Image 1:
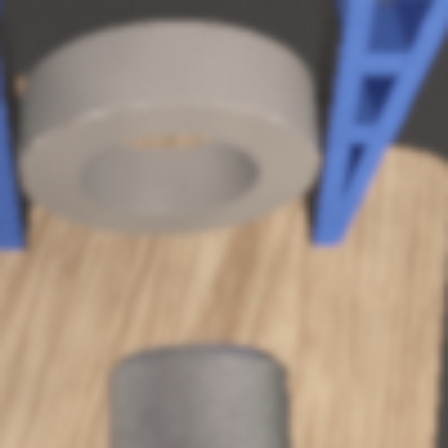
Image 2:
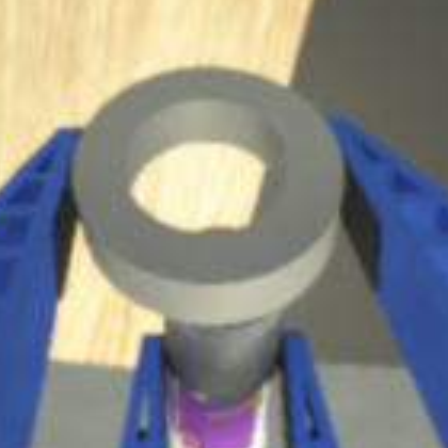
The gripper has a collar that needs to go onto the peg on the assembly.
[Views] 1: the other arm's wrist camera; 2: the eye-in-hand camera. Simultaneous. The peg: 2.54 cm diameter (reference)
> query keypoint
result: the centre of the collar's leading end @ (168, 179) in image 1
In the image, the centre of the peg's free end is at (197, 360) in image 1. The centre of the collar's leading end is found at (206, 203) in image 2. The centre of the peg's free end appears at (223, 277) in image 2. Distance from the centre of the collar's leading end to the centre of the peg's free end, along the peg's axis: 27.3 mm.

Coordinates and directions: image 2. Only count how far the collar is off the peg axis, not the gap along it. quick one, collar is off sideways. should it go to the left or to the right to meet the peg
to the right

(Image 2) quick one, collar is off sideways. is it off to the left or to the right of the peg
to the left

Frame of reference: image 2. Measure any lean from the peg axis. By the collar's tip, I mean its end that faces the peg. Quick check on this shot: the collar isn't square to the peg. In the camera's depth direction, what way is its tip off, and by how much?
Toward the camera, 3°

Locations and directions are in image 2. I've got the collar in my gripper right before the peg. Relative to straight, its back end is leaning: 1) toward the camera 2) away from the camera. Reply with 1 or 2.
2

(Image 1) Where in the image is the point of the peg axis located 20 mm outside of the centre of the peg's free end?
(193, 226)

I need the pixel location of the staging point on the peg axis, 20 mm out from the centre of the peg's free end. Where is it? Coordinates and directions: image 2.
(225, 224)

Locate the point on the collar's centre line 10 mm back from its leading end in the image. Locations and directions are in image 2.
(205, 167)

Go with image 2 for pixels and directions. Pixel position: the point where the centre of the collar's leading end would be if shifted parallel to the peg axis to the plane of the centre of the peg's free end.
(205, 278)

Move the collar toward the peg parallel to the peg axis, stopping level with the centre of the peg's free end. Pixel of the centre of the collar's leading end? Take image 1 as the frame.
(172, 360)
